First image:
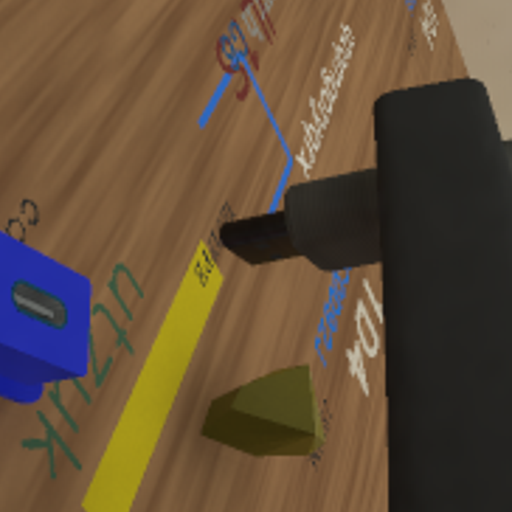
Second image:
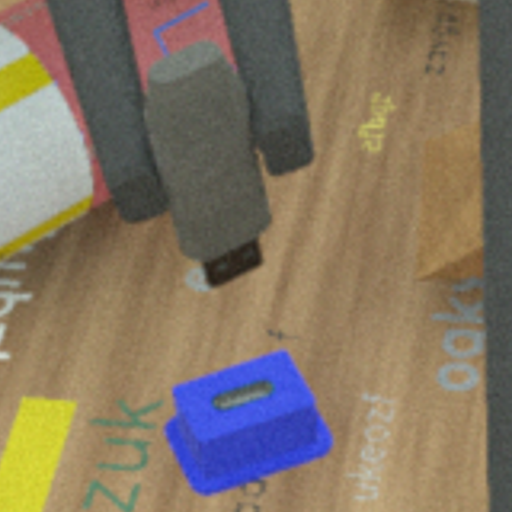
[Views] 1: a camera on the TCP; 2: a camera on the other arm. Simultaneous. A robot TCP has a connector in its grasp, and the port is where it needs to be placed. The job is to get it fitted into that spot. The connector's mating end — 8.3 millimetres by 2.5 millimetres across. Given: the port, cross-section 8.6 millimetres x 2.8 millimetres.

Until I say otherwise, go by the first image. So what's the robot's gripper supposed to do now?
Swing the connector's rear end 6° to the near side, pivoting on its leading end. Twist it 6° clockwise, as seen from its rear end. Shift the connector 1 mm toward the bottom of the picture. Then push it straight in.

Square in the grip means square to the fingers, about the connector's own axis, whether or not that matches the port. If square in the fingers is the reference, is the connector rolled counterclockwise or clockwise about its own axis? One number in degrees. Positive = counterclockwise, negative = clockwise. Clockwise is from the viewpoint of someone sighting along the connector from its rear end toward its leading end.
18
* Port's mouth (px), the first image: [40, 305]
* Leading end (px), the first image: [235, 245]
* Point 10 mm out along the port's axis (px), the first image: [116, 287]
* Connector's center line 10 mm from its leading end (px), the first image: [337, 224]
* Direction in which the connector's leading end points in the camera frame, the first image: [-0.92, 0.17, 0.35]
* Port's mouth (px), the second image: [243, 395]
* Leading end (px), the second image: [235, 272]
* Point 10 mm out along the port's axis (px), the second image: [237, 344]
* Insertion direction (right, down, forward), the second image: [0.08, 0.62, 0.78]
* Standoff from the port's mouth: 24 mm
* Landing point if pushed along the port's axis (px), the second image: [250, 400]
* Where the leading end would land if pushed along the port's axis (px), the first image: [38, 291]
